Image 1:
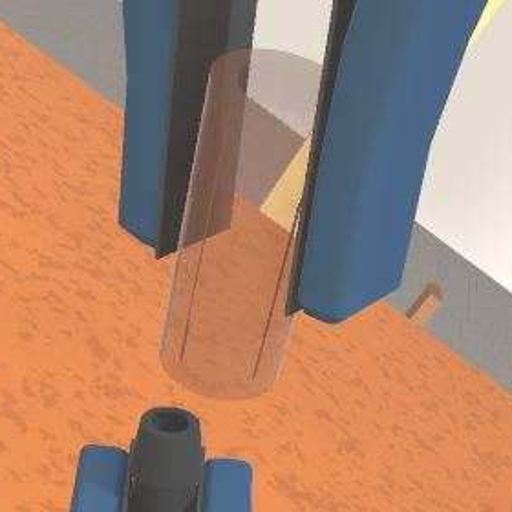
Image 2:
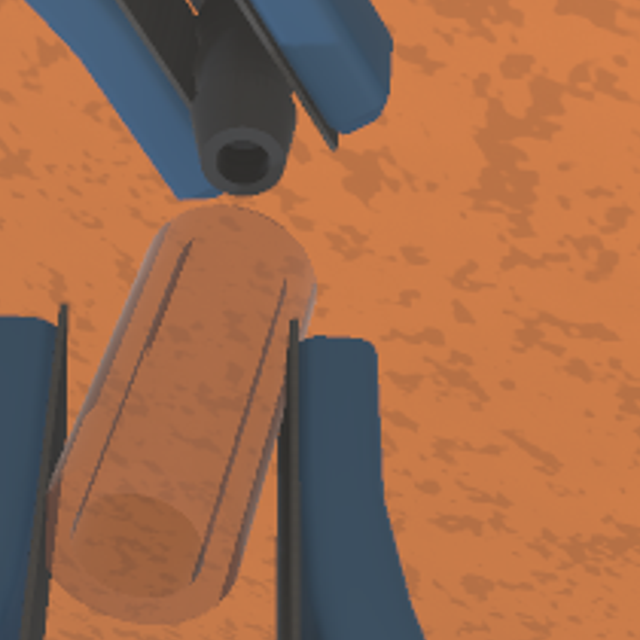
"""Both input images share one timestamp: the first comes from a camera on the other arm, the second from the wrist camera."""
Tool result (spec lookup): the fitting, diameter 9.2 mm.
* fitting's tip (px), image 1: (170, 422)
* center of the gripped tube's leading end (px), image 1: (219, 360)
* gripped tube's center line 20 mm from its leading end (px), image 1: (251, 223)
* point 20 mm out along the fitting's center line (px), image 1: (185, 268)
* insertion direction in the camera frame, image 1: [-0.14, 0.79, 0.60]
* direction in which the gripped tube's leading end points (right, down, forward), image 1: [-0.21, 0.65, 0.73]
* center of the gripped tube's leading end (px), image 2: (230, 279)
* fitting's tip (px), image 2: (242, 162)
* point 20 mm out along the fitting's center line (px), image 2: (239, 316)
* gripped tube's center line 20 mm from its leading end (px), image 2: (183, 414)
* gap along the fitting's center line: 5.5 mm
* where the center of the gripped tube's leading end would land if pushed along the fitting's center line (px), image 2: (232, 239)
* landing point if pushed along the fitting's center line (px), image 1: (214, 399)

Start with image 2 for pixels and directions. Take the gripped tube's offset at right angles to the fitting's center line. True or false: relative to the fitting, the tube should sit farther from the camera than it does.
False

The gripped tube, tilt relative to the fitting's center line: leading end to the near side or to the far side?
far side

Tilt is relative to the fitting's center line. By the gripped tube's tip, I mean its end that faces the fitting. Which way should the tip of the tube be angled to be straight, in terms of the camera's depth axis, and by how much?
Toward the camera, 7°

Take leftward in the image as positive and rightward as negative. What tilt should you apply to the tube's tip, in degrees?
10°

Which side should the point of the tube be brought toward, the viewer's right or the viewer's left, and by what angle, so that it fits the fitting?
The viewer's left, 10°

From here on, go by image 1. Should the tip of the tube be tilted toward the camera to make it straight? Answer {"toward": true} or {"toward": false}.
{"toward": true}

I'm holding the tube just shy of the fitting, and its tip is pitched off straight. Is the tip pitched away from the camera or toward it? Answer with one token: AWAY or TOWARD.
AWAY
